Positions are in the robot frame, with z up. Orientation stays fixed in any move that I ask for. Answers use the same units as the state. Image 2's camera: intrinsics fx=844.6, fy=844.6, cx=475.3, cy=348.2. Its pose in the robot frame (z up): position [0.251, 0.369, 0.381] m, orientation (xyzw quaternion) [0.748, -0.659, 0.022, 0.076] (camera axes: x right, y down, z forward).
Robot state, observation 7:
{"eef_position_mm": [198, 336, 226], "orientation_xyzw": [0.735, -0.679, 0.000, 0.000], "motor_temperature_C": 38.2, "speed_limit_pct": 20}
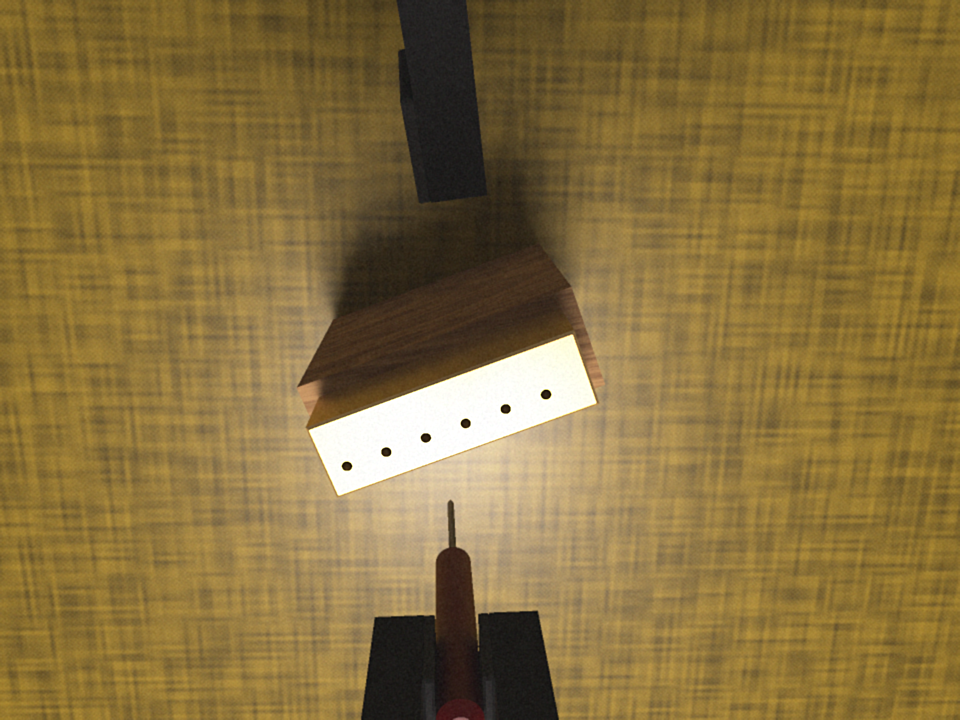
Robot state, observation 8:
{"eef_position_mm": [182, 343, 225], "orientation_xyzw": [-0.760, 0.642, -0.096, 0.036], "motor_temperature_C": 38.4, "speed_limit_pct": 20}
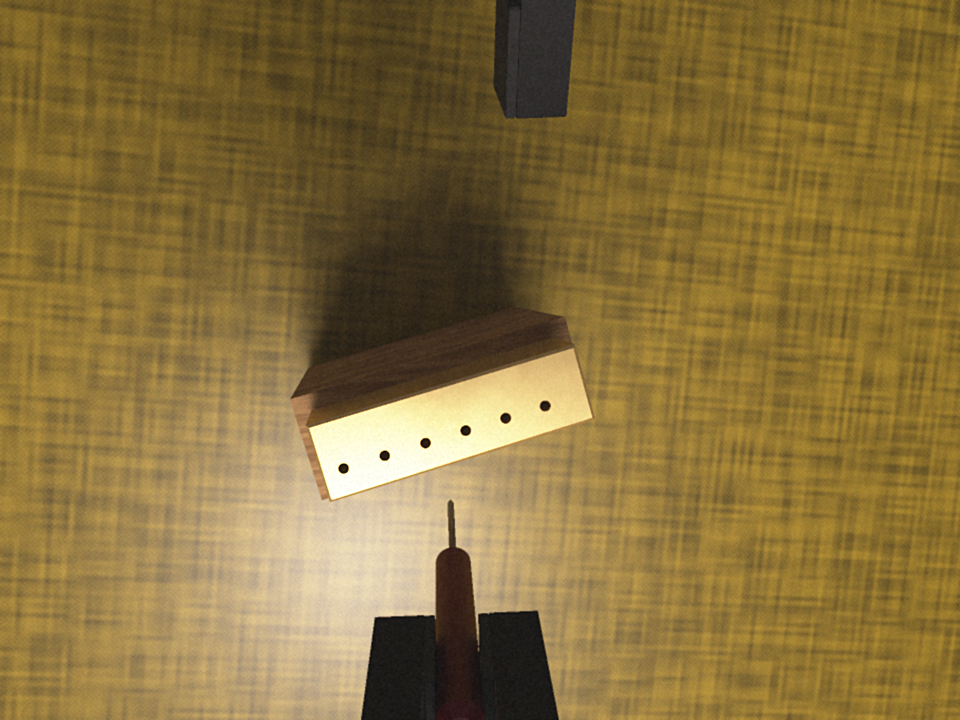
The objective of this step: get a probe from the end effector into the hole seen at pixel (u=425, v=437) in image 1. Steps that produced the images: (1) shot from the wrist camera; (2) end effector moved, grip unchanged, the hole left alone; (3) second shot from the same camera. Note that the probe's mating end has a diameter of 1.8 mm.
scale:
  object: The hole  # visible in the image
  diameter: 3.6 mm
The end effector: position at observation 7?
[198, 336, 226]

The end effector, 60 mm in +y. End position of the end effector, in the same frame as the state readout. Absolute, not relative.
[182, 403, 225]
